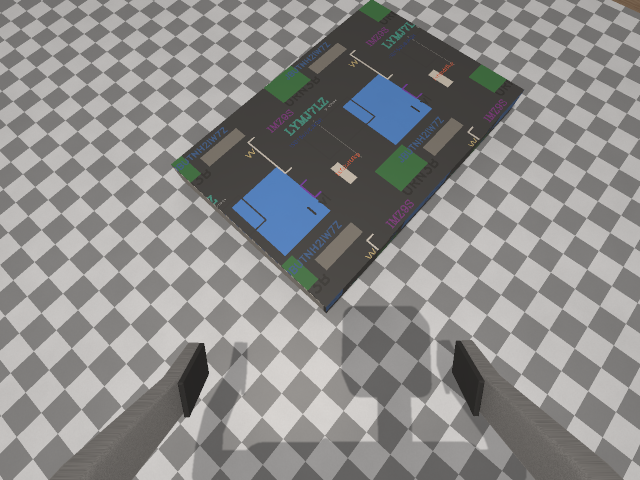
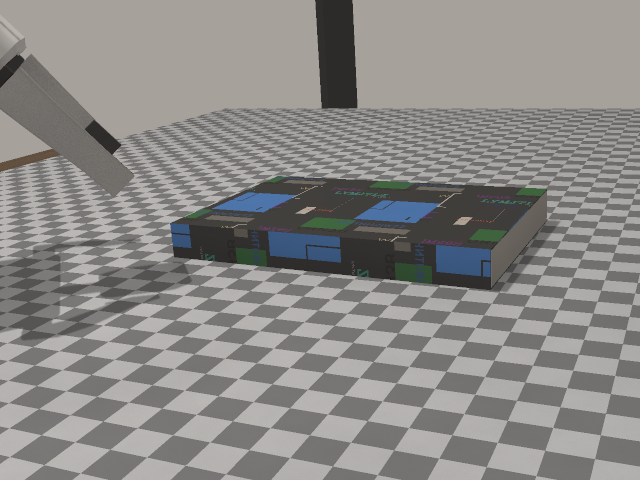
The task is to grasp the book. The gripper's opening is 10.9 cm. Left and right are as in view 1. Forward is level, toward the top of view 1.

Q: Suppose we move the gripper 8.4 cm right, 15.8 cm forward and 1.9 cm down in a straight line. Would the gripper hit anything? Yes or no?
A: No
